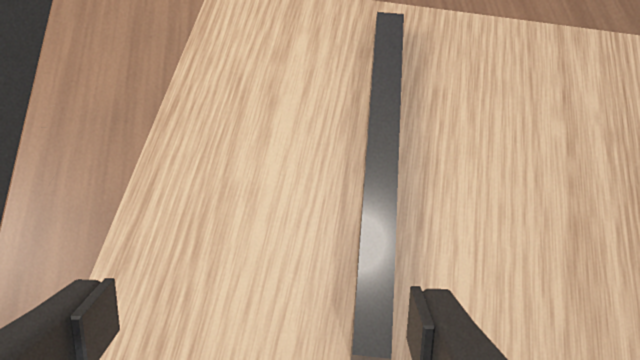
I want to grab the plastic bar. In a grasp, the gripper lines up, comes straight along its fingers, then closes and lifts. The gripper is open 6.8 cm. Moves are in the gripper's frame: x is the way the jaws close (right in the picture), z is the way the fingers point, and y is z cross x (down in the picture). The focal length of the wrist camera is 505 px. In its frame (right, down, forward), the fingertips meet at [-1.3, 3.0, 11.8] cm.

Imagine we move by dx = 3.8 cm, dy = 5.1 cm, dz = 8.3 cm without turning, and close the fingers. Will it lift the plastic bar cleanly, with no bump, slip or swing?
No.

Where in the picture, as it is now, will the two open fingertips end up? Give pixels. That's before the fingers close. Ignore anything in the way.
[298, 312] and [460, 316]

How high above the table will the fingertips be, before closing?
1.9 cm

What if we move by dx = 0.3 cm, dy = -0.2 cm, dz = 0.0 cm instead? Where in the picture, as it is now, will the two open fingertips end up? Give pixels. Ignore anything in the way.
[131, 296] and [422, 304]

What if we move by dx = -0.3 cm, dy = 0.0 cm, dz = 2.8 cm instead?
[146, 253] and [383, 259]
